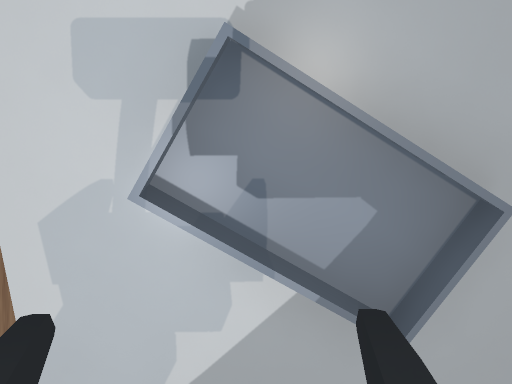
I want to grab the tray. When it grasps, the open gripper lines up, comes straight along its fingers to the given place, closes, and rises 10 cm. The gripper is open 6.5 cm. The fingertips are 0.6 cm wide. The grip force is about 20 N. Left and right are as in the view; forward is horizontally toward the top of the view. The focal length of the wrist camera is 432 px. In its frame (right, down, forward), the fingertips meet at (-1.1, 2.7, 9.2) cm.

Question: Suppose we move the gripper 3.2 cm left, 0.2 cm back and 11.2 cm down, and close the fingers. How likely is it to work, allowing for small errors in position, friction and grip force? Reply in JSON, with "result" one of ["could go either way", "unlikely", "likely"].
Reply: {"result": "could go either way"}
